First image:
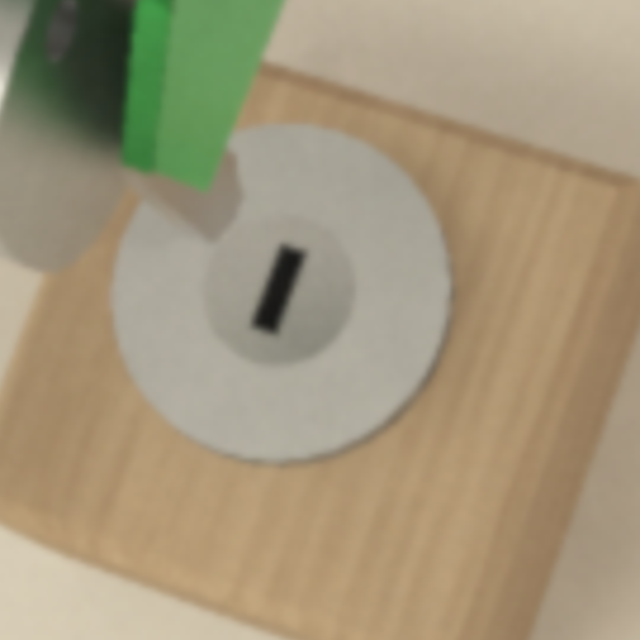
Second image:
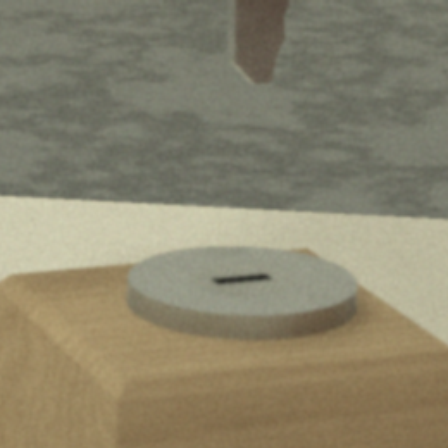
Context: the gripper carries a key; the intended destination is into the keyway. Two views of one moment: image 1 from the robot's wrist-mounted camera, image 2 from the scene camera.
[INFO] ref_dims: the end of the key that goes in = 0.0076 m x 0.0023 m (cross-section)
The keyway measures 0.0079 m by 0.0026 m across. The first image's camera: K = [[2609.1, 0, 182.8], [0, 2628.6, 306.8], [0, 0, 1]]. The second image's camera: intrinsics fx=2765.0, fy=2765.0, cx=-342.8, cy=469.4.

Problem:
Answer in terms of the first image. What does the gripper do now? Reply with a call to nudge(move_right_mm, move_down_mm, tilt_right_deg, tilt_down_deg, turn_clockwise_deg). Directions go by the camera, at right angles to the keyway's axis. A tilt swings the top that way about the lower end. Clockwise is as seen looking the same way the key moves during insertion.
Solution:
nudge(-0.3, 0.9, 3, -1, -1)
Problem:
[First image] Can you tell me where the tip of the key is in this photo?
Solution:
[226, 203]
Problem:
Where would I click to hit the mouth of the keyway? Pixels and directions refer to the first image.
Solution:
[278, 289]
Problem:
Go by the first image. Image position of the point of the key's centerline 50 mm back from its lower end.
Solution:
[27, 11]
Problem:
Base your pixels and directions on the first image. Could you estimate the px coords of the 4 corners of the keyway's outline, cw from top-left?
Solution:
[280, 243], [308, 252], [276, 336], [249, 327]
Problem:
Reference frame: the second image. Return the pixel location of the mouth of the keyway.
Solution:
[242, 279]
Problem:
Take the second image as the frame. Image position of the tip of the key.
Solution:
[260, 81]
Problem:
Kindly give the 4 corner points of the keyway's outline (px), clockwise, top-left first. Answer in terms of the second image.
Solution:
[210, 279], [266, 274], [273, 279], [217, 284]
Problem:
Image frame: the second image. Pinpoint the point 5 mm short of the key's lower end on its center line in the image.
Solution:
[260, 43]
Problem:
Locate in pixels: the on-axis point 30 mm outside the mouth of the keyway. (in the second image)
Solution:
[254, 57]
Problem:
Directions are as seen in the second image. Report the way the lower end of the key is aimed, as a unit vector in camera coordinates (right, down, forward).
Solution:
[0.07, 0.94, 0.33]
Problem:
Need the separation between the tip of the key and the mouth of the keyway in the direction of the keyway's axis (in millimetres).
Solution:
26.8 mm
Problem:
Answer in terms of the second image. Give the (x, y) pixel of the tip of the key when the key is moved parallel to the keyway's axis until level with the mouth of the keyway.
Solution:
[248, 278]
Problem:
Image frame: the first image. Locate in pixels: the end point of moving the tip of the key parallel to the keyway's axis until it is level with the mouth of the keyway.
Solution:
[282, 279]
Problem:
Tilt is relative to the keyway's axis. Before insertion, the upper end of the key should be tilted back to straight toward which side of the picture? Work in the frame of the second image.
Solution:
Right
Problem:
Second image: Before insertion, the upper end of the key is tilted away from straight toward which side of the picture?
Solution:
Left
